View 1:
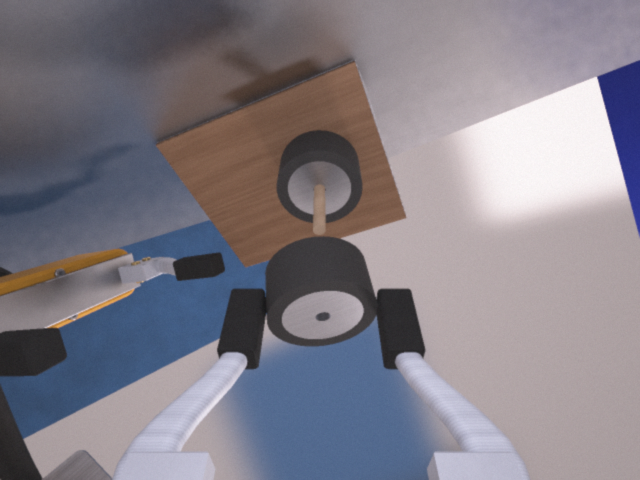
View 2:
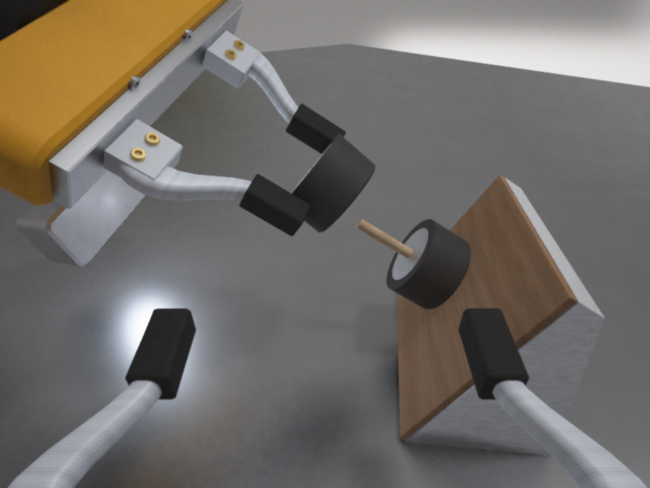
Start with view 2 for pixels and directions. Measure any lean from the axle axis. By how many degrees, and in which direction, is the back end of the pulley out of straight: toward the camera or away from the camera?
2°, away from the camera

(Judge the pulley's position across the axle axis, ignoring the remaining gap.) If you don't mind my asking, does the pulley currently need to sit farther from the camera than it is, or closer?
farther

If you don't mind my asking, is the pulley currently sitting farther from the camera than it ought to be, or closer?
closer

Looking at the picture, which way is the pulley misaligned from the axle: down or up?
Up

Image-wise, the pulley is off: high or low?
High

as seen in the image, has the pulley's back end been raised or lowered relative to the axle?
it's been raised.

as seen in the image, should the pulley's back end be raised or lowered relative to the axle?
it should be lowered.
